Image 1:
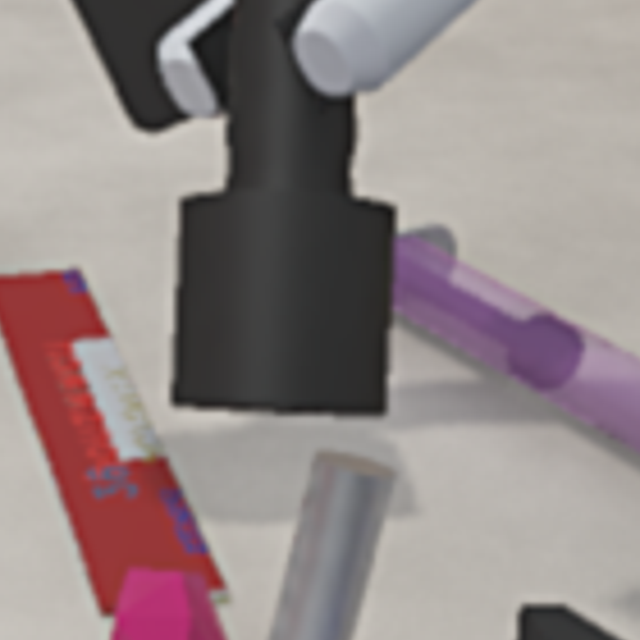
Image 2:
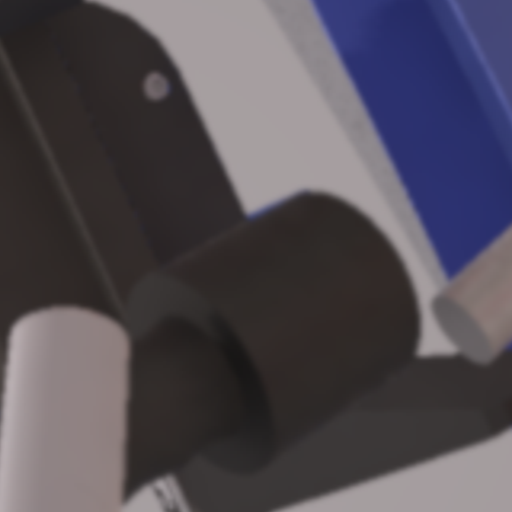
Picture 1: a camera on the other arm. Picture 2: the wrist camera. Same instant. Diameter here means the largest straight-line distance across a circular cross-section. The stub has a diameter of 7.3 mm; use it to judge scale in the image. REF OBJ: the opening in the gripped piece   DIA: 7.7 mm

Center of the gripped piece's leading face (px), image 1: (277, 412)
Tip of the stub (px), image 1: (355, 463)
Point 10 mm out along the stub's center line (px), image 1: (384, 351)
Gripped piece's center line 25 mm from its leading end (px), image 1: (292, 109)
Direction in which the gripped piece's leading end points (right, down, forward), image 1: [-0.05, 1.00, 0.02]
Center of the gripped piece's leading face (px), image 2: (346, 284)
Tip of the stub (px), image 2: (461, 329)
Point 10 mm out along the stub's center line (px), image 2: (377, 404)
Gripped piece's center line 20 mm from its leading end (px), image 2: (170, 393)
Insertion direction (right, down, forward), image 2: [0.77, -0.61, 0.20]
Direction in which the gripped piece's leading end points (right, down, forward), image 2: [0.79, -0.44, 0.43]
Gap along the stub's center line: 4.0 mm
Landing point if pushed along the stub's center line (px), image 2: (378, 257)
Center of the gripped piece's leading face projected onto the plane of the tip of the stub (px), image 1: (266, 458)

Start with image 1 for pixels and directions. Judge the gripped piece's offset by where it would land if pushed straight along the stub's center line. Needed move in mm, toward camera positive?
-6.7 mm

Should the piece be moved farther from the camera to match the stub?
Yes

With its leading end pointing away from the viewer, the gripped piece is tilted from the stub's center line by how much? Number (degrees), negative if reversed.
-12

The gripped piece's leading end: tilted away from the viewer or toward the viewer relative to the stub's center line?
Toward

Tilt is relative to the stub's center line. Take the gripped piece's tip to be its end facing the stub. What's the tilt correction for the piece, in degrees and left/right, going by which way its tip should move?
11° left

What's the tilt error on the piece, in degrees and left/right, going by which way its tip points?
11° right
